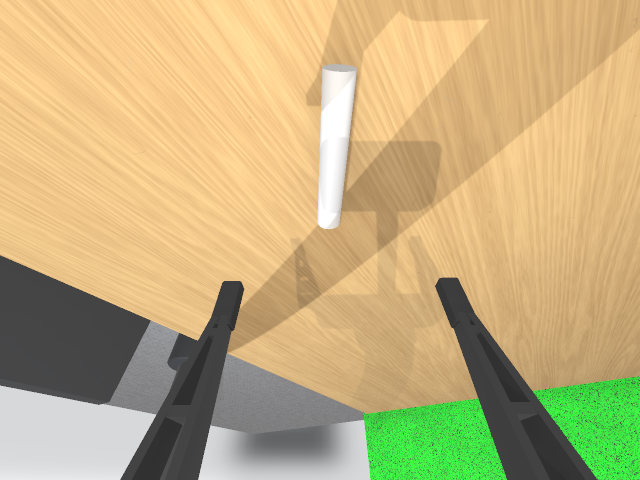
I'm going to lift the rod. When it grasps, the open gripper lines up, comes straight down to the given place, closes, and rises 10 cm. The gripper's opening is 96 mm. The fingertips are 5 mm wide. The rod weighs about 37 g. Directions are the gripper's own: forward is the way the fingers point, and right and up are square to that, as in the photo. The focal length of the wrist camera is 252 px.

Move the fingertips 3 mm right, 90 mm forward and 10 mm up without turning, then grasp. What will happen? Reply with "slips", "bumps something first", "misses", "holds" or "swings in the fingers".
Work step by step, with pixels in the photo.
Open fingertips: (270, 173) and (403, 171)
Their height above the table: 27 mm
Way in: clear.
Between the pads: nothing. They close 6 mm short of it.
Answer: misses
